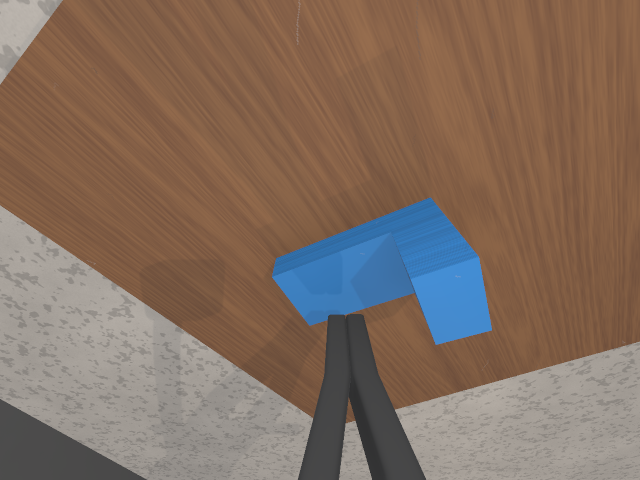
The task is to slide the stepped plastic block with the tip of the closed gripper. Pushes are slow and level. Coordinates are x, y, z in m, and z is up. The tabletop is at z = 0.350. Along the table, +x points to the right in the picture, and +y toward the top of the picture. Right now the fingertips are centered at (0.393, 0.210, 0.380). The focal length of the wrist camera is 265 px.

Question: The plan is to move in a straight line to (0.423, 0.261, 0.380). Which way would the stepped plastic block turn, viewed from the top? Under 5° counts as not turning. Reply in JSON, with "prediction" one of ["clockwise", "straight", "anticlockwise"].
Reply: {"prediction": "clockwise"}

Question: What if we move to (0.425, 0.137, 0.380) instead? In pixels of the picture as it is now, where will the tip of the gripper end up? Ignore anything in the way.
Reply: (389, 405)

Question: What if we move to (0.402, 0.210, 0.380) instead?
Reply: (363, 330)

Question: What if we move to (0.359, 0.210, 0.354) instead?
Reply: (278, 289)

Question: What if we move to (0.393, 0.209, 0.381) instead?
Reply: (345, 333)
